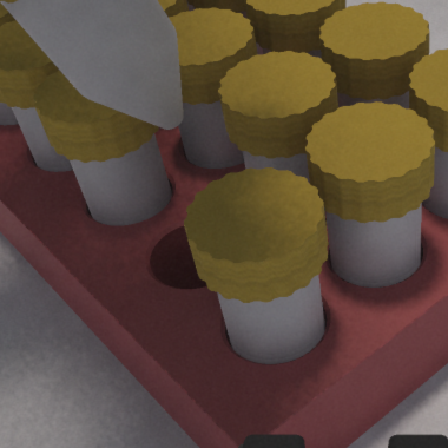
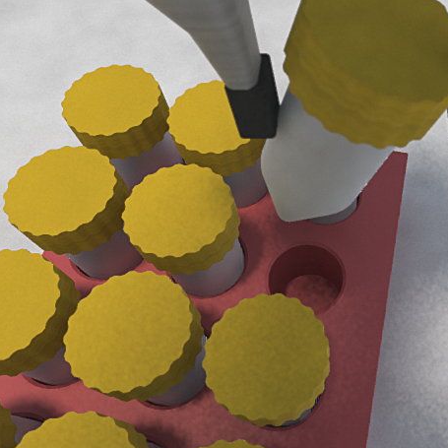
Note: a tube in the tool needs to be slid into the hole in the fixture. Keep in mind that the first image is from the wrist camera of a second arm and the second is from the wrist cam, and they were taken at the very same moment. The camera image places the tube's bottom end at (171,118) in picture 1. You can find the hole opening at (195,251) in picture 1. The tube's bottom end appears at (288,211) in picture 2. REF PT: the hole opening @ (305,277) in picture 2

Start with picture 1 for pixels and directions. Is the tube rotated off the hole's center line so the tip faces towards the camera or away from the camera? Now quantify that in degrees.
11° away
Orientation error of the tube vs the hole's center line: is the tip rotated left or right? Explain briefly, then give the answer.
Tip at (171,118)
30 mm back along its center line: (105,31)
If it were straight, that would be at (140,2)
The difference has a component of 40.5 px left
At about 4.85 px/mm, that's 40.5 / 4.85 = 8.4 mm
Its top leans asin(8.4 / 30) = 16° that way, so its tip points right
Answer: Right
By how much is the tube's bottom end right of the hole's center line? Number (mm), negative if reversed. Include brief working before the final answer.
Tip at (171,118), hole at (195,251)
Gap along the axis ≈ 44.1 mm
Pushed straight in, it lands at (206,248)
Its miss has a component of 11.2 px right
Scale that way ≈ 3.62 px/mm
Offset = 11.2 / 3.62 = 3.1 mm
Answer: 3.1
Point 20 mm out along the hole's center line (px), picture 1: (180,197)
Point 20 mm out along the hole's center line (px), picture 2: (302,253)
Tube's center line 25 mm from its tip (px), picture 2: (315,163)
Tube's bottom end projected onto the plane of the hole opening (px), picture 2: (298,273)
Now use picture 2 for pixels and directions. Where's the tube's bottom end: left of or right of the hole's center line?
Left
